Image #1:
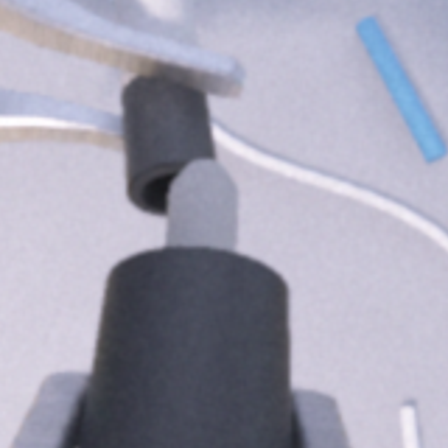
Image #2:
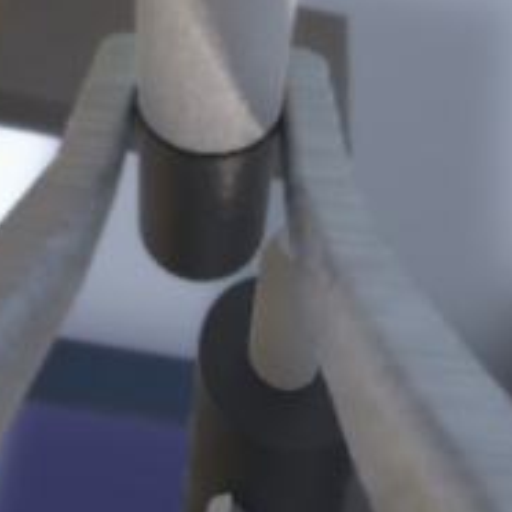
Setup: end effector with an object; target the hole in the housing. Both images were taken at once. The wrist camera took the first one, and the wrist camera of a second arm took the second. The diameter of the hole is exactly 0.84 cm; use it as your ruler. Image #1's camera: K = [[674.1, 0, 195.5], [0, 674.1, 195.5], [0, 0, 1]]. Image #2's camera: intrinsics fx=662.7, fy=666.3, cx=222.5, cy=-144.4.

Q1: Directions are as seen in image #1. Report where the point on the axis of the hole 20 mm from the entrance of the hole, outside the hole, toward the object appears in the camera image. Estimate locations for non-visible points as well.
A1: (190,345)
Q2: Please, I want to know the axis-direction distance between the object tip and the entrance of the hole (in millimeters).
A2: 4.0
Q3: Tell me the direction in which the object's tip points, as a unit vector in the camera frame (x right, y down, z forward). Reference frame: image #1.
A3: [0.07, -0.82, 0.57]
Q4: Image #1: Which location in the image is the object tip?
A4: (206,172)
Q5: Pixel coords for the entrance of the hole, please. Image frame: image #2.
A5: (202,219)
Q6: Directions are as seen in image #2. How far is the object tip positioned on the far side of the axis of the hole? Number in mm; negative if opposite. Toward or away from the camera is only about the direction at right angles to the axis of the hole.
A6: 2.2
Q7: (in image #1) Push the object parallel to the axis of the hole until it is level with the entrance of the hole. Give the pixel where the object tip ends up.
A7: (202,144)
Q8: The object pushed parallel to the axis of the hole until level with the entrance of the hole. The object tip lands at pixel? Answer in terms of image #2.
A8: (305,215)
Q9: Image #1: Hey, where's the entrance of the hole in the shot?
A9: (174,192)
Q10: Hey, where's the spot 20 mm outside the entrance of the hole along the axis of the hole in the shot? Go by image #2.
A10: (194,338)
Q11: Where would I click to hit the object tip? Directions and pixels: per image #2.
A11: (301,241)
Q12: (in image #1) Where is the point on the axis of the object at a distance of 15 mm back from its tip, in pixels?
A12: (197,295)
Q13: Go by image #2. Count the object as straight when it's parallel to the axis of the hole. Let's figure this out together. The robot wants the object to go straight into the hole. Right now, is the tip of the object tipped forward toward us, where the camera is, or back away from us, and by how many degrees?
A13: Back away from us, 10.0 degrees.
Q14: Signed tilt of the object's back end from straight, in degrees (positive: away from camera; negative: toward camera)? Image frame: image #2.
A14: -10.0°
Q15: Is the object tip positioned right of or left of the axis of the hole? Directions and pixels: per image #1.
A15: right
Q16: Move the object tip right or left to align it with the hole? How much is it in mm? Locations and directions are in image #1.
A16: 4.0 mm left
